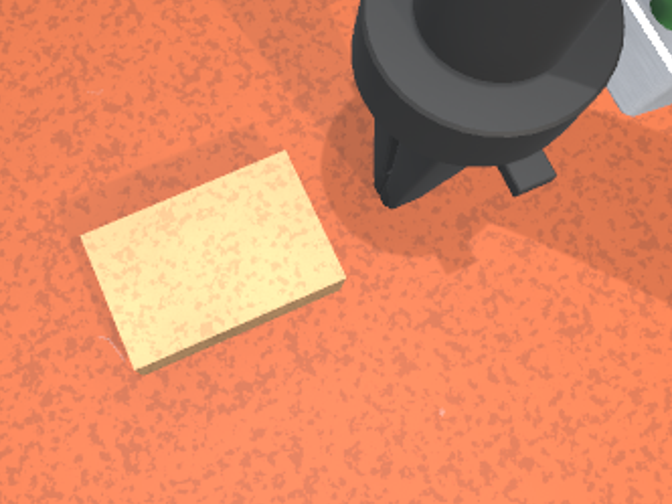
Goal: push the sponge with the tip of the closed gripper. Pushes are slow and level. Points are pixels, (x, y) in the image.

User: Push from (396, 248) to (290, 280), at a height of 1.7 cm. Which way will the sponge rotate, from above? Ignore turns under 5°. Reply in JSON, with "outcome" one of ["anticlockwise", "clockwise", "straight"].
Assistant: {"outcome": "clockwise"}
